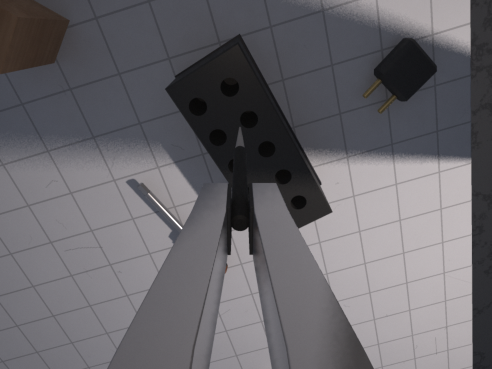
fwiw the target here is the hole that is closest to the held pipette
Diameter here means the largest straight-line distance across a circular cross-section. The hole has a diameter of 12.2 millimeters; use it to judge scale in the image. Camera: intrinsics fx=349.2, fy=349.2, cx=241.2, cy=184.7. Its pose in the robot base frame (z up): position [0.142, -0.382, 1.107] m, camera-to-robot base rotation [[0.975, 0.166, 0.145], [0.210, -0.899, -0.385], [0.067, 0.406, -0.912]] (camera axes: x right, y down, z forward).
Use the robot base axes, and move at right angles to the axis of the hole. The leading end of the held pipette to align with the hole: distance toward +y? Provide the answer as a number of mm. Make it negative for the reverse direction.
2.4
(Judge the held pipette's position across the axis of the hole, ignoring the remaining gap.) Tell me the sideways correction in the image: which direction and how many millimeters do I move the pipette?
Right, 6.1 mm
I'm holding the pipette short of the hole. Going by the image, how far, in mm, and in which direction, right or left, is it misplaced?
6.1 mm, left
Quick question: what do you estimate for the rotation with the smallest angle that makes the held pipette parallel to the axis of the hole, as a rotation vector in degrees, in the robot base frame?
[0, 0, 0]
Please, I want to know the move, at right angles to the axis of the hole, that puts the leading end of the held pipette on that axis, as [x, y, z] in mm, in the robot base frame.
[5.7, 2.4, 0.4]
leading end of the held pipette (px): [240, 127]
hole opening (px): [249, 119]
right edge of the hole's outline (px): [258, 119]
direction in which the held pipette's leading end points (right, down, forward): [0.00, -0.44, 0.90]
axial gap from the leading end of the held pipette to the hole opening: 14.4 mm
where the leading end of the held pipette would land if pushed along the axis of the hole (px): [240, 121]
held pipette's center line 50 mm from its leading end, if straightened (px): [240, 156]
